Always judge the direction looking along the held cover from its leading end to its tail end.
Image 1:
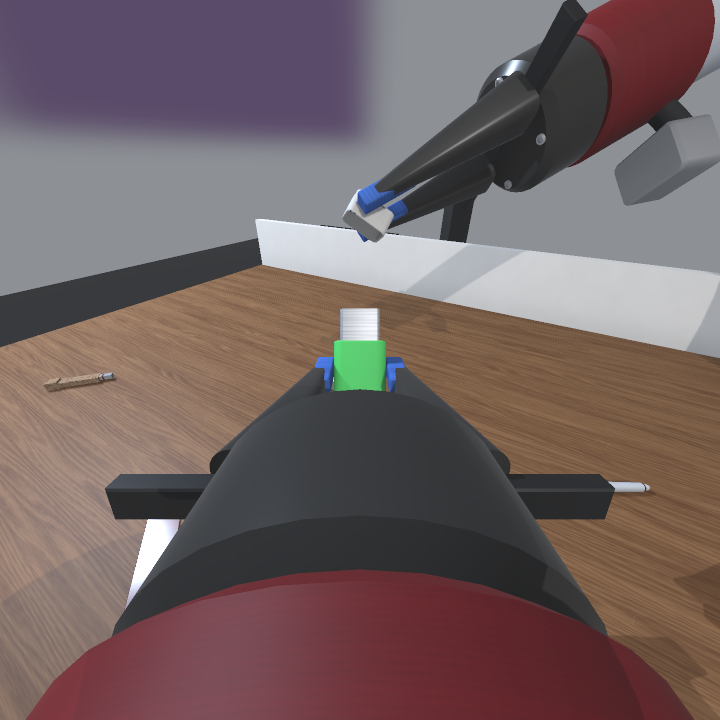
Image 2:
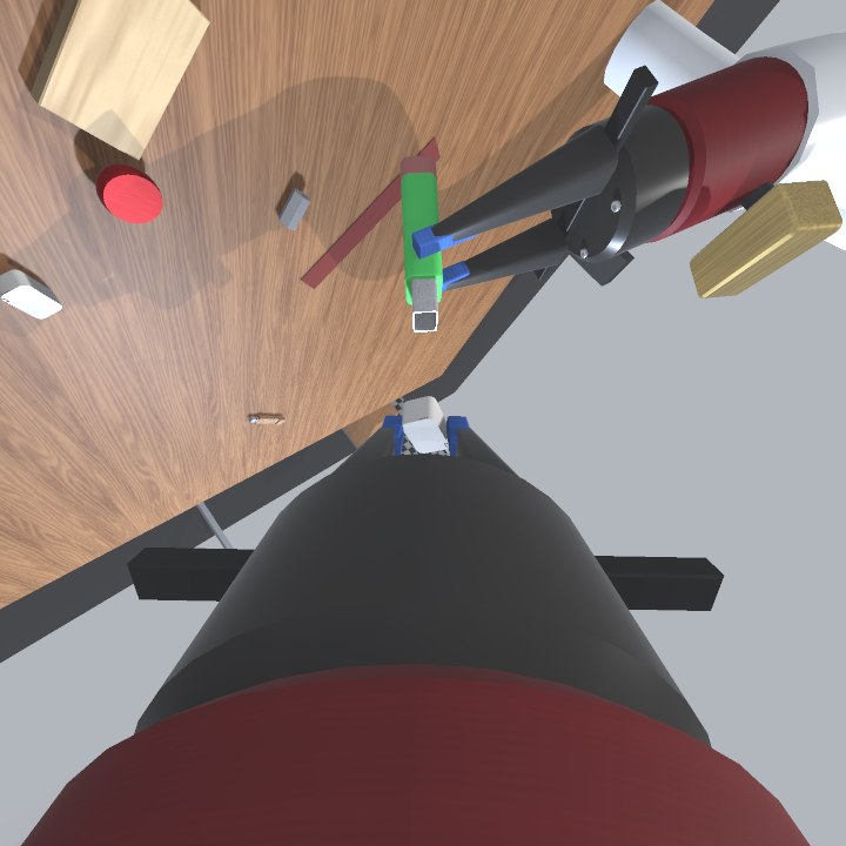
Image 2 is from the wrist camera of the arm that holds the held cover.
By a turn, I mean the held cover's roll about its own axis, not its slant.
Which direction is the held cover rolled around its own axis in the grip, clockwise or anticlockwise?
Clockwise
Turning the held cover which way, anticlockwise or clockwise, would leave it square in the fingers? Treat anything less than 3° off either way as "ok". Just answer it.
Anticlockwise
